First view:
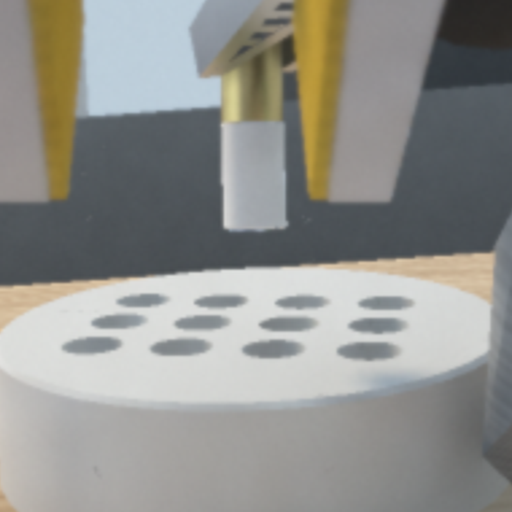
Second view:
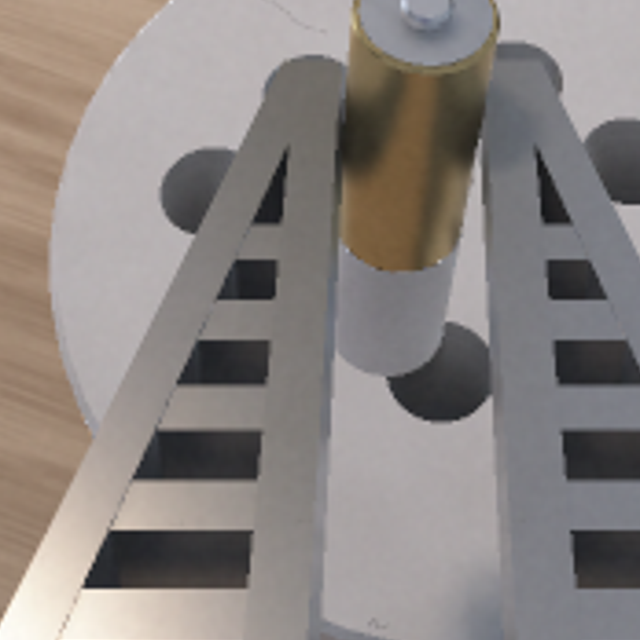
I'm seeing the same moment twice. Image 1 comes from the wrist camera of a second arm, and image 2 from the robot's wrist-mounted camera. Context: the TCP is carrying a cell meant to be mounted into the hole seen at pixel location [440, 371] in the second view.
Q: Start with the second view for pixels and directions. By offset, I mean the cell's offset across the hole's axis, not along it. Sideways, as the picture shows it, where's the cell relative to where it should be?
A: Too far left
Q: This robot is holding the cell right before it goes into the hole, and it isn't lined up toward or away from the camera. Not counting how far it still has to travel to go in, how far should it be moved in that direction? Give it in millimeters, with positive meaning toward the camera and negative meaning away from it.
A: -5 mm
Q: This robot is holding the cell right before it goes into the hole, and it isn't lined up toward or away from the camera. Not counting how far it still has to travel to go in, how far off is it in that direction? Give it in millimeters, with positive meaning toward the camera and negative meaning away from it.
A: +5 mm
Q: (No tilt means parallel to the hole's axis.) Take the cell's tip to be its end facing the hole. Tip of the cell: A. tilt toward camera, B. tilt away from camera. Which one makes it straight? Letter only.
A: B
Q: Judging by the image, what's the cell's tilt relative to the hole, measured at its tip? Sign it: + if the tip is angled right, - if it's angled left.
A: -5°
